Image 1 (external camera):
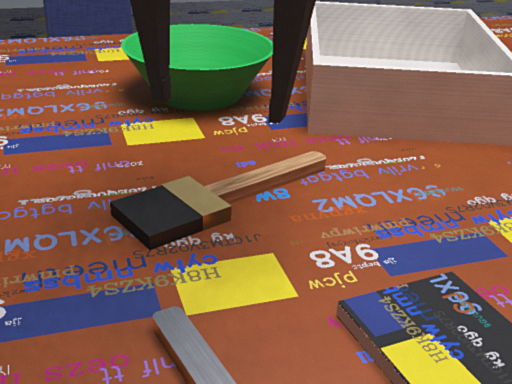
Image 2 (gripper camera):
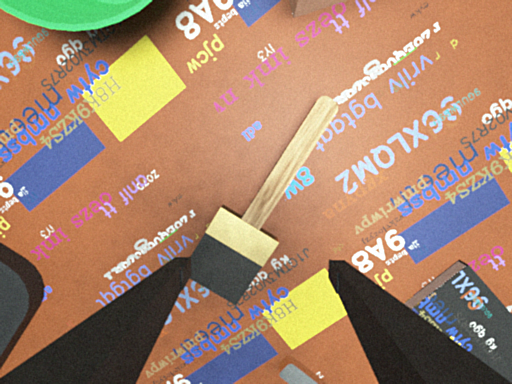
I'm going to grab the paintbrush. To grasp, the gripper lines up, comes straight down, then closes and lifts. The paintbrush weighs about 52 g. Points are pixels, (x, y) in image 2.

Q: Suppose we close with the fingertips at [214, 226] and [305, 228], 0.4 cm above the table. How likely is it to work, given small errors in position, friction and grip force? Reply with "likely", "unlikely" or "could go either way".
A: unlikely
